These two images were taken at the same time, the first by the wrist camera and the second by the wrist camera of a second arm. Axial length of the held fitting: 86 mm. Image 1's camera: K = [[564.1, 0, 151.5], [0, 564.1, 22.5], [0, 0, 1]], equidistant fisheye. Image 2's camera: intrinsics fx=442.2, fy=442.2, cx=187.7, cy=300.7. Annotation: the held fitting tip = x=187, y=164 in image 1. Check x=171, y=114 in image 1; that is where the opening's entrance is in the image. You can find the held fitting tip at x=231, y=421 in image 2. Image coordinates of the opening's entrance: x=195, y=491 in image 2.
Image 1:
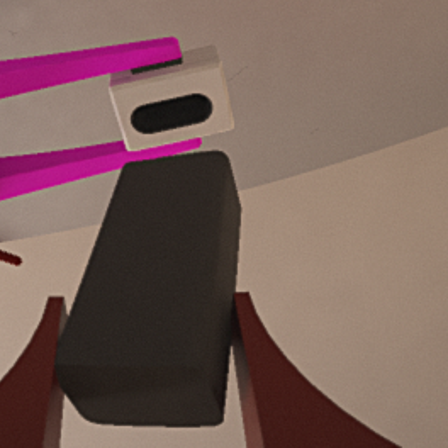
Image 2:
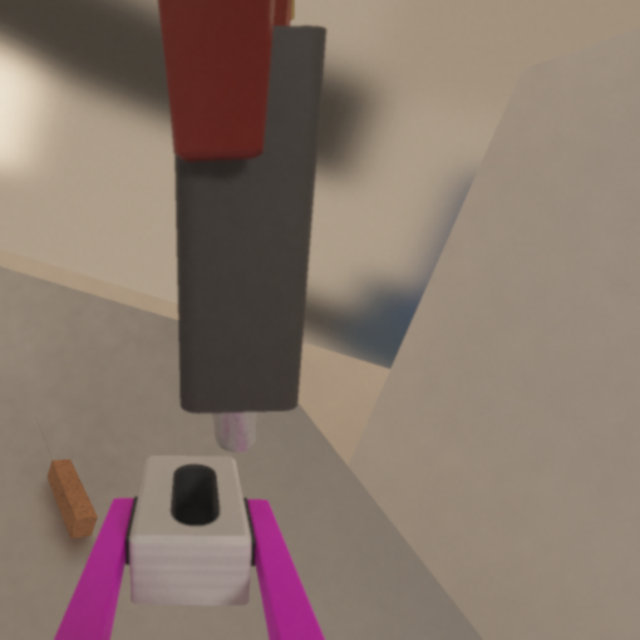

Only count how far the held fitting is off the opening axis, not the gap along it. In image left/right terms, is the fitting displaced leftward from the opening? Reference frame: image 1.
No

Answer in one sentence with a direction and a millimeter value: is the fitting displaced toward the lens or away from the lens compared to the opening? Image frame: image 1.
It is displaced 9 mm away from the lens.

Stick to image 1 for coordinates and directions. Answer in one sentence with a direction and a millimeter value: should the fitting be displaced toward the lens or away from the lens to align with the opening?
It should be displaced 9 mm toward the lens.

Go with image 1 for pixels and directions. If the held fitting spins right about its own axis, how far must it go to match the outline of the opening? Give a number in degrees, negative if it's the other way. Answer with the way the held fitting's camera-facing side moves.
2

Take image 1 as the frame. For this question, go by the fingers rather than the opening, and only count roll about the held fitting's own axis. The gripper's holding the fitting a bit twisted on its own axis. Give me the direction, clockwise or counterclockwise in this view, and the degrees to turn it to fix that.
Clockwise, 15°

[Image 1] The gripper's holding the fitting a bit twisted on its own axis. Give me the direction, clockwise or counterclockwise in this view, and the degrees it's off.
Counterclockwise, 15°
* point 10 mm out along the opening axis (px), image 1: x=173, y=129
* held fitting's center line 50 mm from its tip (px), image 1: x=163, y=280
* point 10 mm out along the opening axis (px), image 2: x=195, y=455
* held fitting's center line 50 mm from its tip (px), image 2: x=235, y=228
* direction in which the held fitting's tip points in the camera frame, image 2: [0.01, 0.95, 0.32]
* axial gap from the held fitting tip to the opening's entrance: 0.018 m
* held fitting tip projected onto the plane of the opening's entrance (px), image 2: x=229, y=487
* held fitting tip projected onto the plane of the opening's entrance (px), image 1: x=183, y=134

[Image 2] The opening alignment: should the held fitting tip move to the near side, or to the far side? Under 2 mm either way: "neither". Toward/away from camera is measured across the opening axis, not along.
near side

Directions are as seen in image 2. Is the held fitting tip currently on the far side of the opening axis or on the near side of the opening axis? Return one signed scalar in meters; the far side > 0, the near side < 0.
0.003

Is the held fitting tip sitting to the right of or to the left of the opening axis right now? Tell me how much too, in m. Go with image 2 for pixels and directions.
right, 0.009 m
